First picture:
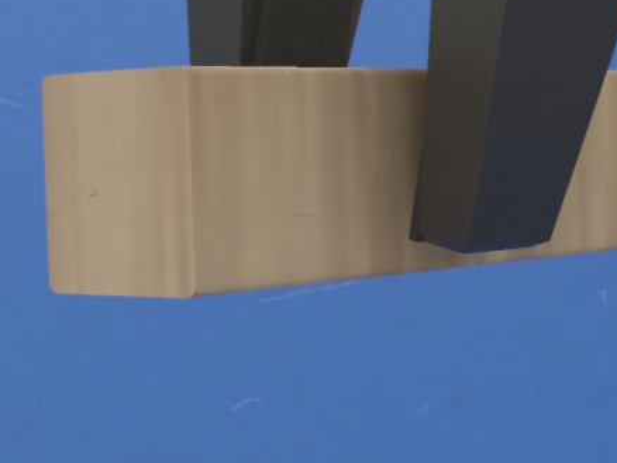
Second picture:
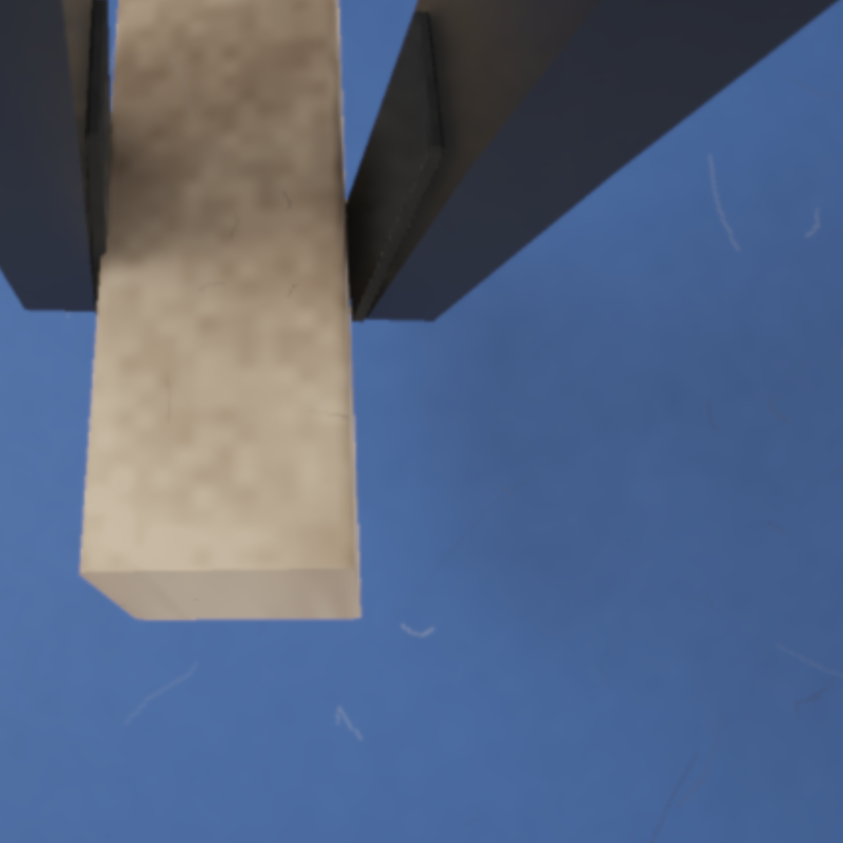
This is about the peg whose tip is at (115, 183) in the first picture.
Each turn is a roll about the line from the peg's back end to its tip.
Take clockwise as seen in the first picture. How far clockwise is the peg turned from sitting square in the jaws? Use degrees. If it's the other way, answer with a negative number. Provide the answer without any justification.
-13
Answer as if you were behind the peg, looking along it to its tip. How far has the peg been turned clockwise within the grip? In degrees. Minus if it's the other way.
13
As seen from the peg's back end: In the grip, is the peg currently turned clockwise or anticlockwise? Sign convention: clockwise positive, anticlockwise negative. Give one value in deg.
13
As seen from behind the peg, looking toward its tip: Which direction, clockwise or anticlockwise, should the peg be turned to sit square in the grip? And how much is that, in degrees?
anticlockwise, 13°
